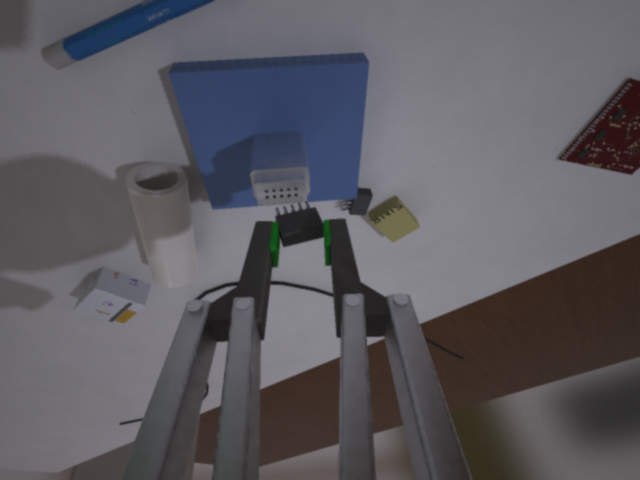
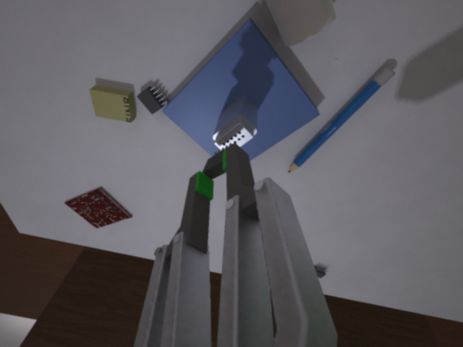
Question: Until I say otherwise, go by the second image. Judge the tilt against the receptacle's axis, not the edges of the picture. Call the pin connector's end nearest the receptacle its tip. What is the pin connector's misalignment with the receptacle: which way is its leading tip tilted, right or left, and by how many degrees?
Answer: Right, 7 degrees

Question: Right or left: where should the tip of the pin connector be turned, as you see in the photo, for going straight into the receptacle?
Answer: left

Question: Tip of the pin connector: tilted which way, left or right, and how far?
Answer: 7° to the right

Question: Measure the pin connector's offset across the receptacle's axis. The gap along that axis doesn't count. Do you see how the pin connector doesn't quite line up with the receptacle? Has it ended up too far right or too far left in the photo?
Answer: It's ended up too far left.

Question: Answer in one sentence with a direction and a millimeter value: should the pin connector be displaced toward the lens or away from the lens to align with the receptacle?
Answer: It should be displaced 2.4 mm toward the lens.

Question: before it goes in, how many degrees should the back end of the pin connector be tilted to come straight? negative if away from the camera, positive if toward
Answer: +10°

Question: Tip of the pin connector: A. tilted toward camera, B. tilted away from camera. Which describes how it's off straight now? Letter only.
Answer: A
